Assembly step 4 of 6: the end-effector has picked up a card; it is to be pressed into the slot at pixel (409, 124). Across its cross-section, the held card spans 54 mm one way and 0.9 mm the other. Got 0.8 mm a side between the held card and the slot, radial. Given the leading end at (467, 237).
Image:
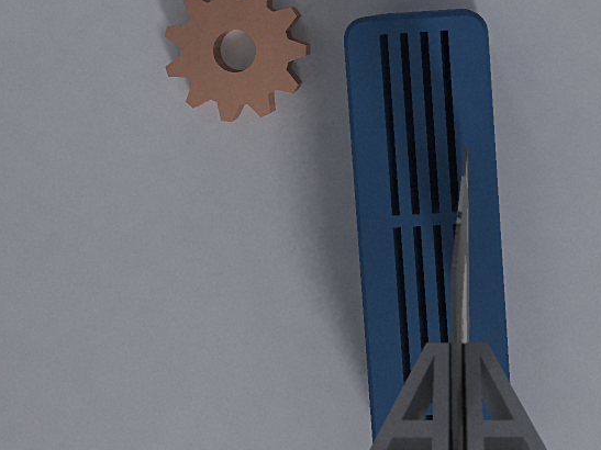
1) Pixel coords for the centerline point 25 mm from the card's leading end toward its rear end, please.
(464, 273)
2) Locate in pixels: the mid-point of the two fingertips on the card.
(457, 360)
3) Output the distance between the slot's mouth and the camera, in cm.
19.3 cm
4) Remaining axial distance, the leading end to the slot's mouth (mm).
Hard to tell from nearly end-on: probably 0 to 15 mm. A look from the side would help.
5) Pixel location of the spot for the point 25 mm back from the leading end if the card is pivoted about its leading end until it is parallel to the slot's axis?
(469, 273)
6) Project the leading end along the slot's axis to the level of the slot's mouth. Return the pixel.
(467, 234)
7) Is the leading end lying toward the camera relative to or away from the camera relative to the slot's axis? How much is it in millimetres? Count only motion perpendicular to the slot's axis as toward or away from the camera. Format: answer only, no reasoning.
away, 32 mm
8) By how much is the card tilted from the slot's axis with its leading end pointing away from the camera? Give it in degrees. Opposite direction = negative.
-1
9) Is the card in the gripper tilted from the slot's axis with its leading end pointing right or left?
right
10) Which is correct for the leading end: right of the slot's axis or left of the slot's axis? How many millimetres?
right, 20 mm
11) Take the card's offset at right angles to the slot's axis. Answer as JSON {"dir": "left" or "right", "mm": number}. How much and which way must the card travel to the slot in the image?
{"dir": "left", "mm": 20}
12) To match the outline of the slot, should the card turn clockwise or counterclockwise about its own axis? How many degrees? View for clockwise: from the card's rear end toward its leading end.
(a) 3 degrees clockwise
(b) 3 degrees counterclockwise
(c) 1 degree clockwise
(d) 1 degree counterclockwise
b
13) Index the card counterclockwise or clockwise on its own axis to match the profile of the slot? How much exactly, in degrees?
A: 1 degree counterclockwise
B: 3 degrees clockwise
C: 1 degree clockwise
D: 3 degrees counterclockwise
D
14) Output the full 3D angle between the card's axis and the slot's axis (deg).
2 degrees
